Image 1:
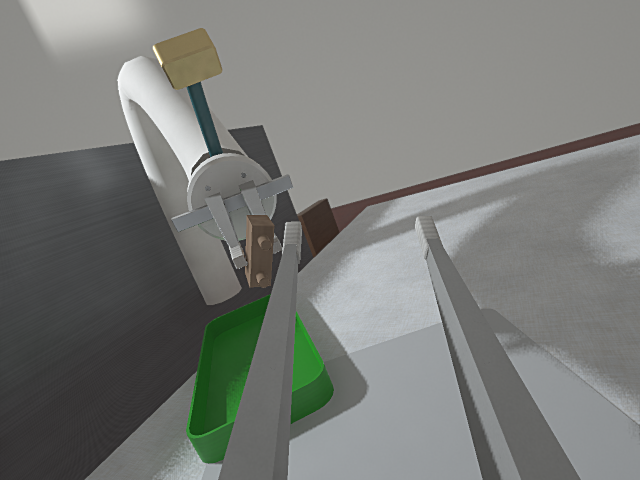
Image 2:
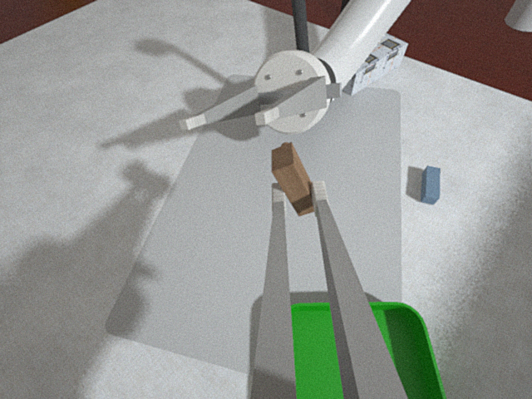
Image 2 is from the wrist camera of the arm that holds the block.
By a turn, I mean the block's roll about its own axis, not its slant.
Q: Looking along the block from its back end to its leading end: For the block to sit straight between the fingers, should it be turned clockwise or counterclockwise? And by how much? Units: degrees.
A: 23 deg clockwise
